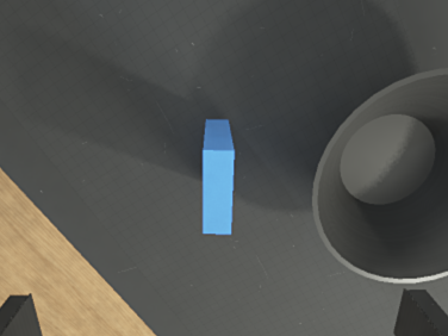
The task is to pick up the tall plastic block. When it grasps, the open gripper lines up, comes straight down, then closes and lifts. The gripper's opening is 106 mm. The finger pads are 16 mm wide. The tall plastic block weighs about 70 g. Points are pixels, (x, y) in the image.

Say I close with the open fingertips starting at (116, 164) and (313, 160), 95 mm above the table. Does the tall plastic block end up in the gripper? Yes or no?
No
